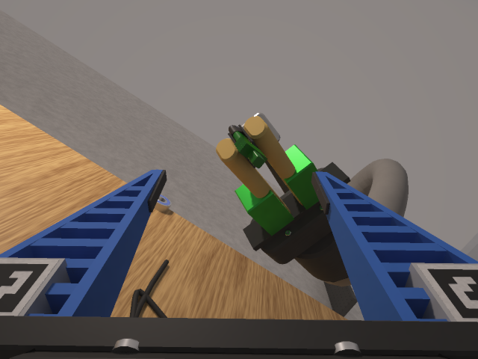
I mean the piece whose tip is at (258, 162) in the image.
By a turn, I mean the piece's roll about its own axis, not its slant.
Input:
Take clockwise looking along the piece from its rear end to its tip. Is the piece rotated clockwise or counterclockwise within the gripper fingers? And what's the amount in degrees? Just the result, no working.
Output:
14° clockwise
